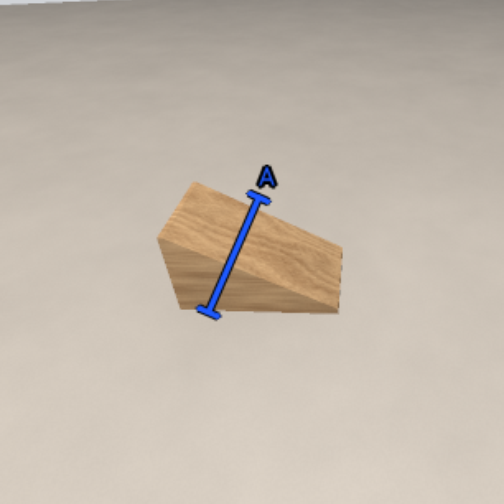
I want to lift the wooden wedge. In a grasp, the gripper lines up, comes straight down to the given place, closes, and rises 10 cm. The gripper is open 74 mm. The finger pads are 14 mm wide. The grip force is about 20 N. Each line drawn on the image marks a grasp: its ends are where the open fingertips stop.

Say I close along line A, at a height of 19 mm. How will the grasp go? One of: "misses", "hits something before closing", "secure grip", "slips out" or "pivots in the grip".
secure grip
